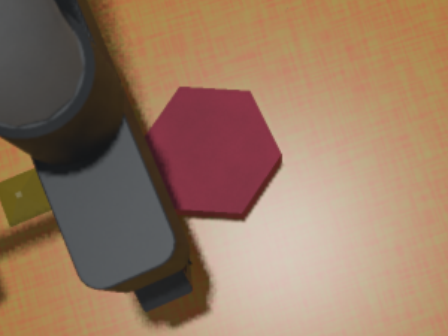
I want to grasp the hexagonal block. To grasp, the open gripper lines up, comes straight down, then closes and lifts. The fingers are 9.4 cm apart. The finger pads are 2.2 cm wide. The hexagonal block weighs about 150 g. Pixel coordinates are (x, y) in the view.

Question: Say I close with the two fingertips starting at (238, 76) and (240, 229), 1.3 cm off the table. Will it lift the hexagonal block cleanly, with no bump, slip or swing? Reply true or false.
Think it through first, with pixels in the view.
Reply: Way in: clear.
The fingers overlap it by 2.3 cm from their tips.
Width at the pads: 7.3 cm
Once gripped, the pads press on it head-on.
Weight: about 150 g
Center of mass: (212, 153), 1.7 cm horizontally from the middle of where it's gripped
The pads can hold that.
Answer: true
